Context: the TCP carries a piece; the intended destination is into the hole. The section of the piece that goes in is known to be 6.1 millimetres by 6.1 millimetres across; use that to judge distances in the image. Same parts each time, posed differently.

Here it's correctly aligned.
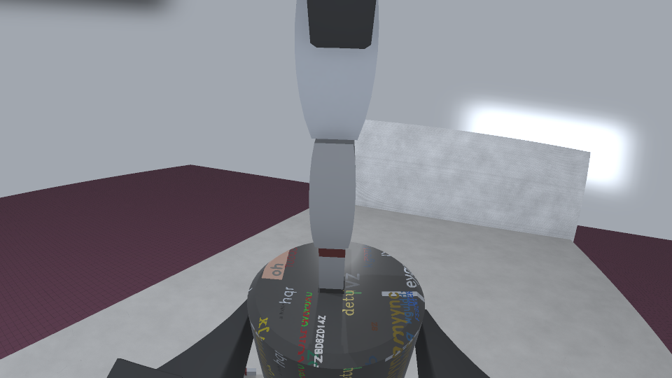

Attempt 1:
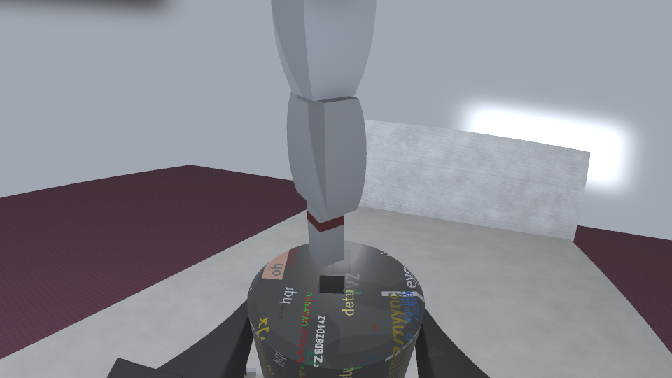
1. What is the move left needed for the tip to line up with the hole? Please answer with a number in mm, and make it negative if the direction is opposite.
-1
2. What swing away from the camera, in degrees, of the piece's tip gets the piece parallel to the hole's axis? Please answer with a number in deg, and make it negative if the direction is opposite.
-1
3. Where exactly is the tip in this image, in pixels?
(326, 257)
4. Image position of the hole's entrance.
(331, 284)
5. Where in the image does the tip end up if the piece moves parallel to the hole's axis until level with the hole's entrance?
(326, 284)
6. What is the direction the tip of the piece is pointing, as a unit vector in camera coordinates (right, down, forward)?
[0.01, 0.89, 0.47]

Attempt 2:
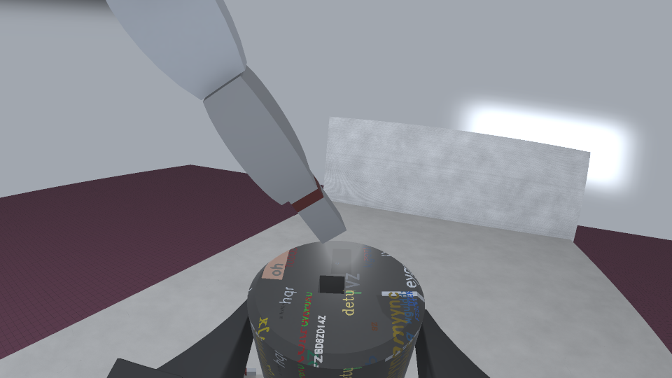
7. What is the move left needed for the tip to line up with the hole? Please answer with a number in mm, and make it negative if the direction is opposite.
0
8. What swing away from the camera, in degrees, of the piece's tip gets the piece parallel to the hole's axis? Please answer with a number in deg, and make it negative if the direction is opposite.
-11
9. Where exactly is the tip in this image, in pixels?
(332, 229)
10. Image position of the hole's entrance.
(331, 284)
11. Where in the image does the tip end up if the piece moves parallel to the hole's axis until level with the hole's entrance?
(330, 289)
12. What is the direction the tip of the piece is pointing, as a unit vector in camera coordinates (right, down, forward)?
[0.46, 0.70, 0.54]

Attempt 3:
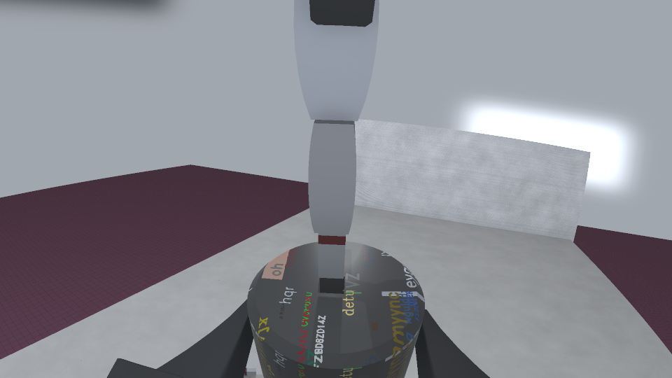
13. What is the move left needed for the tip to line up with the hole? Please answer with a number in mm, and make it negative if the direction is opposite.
0
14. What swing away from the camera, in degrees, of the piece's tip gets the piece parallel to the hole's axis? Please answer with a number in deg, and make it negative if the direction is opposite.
0
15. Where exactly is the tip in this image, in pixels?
(331, 270)
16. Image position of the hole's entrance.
(331, 284)
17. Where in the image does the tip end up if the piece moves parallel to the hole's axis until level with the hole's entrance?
(331, 284)
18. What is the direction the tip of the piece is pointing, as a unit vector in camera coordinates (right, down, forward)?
[-0.02, 0.89, 0.45]

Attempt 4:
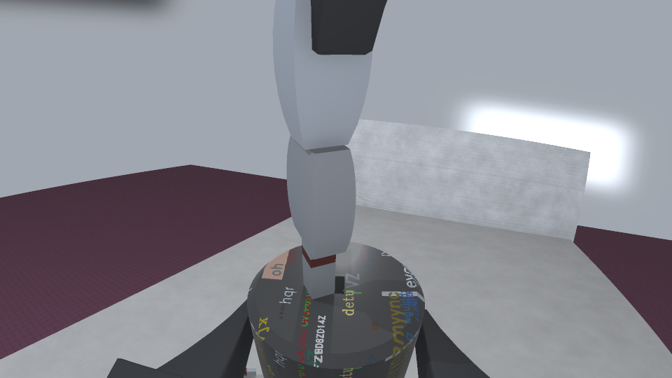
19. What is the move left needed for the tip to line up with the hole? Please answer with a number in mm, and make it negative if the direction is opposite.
-3
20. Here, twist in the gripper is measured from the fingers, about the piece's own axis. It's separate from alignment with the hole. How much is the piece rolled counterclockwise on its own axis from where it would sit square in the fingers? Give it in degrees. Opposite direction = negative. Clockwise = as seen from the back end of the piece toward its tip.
0
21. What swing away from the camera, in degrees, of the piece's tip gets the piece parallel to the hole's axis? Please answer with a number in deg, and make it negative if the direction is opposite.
0
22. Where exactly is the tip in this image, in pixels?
(318, 289)
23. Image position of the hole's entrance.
(331, 284)
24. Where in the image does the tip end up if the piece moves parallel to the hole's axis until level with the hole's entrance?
(318, 289)
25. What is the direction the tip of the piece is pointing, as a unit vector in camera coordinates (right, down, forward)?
[-0.02, 0.89, 0.45]

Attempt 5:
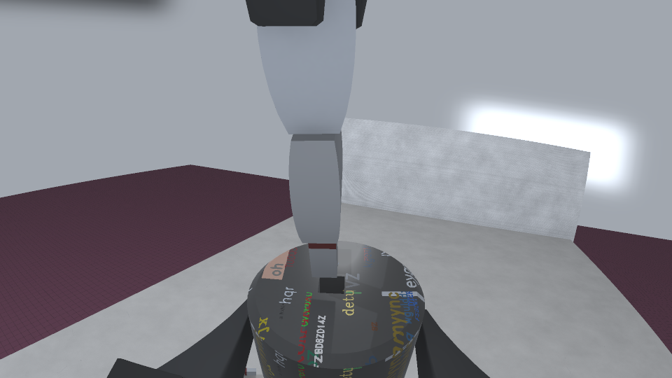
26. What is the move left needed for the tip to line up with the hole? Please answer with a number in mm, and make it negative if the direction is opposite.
-2
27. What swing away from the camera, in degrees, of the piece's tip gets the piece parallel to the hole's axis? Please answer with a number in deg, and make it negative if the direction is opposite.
-9
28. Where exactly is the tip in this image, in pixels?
(325, 268)
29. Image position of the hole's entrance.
(331, 284)
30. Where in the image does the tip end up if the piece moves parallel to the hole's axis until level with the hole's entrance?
(325, 284)
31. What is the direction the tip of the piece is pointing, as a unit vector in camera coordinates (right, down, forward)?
[0.02, 0.81, 0.59]

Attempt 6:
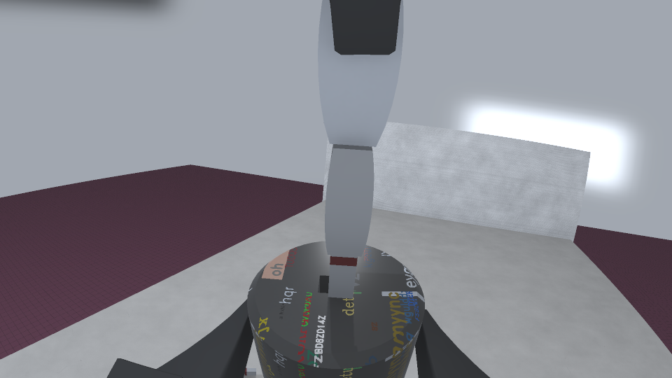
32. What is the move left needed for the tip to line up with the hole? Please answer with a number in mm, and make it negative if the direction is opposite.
2
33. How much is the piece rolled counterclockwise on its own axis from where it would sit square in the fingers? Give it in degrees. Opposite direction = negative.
0
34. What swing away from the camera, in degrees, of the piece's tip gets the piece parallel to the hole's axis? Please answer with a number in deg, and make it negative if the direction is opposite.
2
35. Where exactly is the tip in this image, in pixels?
(340, 290)
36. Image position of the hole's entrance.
(331, 284)
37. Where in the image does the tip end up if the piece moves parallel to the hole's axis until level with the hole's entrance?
(340, 291)
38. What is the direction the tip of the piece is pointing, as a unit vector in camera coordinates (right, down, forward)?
[-0.05, 0.91, 0.42]
